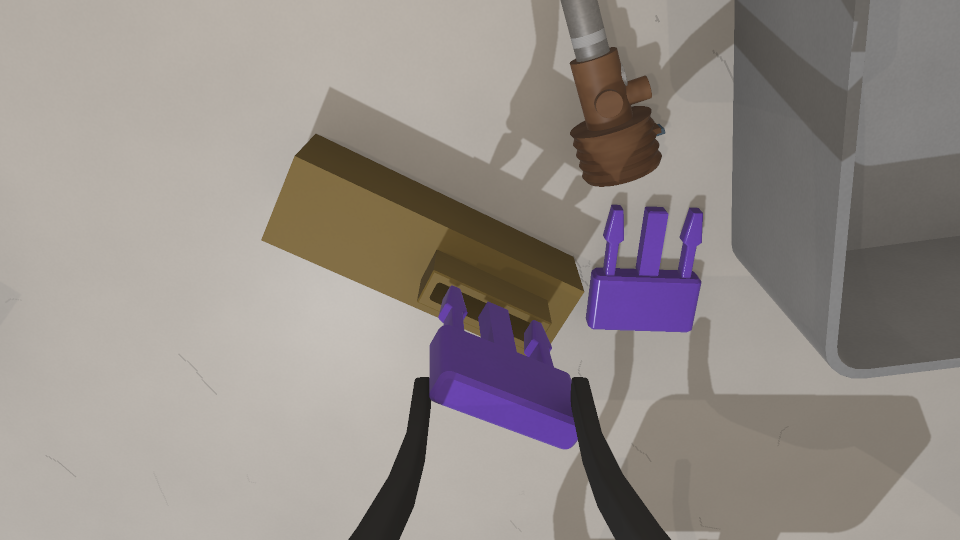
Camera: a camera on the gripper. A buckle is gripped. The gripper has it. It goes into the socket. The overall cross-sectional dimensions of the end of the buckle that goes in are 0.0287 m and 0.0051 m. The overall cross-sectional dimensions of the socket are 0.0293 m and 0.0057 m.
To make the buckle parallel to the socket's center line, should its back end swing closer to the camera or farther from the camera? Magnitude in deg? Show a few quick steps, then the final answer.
If it were straight, the buckle would be seen about 29° from end-on
It's seen about 31° from end-on
Its back end leans 31 - 29 = 2° farther from the camera, so its leading end points closer to the camera
Answer: closer, 2°
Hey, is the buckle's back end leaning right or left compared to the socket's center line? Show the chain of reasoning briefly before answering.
Leading end at (492, 312)
30 mm back along its center line: (505, 386)
If it were straight, that would be at (495, 382)
The difference has a component of 9.7 px right
At about 4.82 px/mm, that's 9.7 / 4.82 = 2.0 mm
Its back end leans asin(2.0 / 30) = 4° that way, so its leading end points left
Answer: right
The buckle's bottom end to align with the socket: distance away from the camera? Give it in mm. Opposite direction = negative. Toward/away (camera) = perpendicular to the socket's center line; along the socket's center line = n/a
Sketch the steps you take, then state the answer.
Leading end at (492, 312), socket at (484, 313)
Gap along the axis ≈ 4.2 mm
Pushed straight in, it lands at (492, 304)
Its miss has a component of 8.7 px closer to the camera
Scale that way ≈ 3.45 px/mm
Offset = 8.7 / 3.45 = 2.5 mm
Answer: 2.5
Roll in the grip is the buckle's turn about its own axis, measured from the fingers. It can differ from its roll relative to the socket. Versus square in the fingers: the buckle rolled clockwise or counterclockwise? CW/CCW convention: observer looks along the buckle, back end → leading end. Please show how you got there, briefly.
Across its leading end, its midline runs from (446, 293) to (537, 331)
Square in the fingers, that would run from (440, 314) to (544, 310)
So it's rolled about 28° clockwise
Answer: clockwise
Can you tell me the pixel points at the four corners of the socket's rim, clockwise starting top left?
(437, 281), (540, 327), (529, 344), (428, 299)
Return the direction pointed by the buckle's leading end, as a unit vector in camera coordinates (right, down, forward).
[-0.07, -0.46, 0.89]
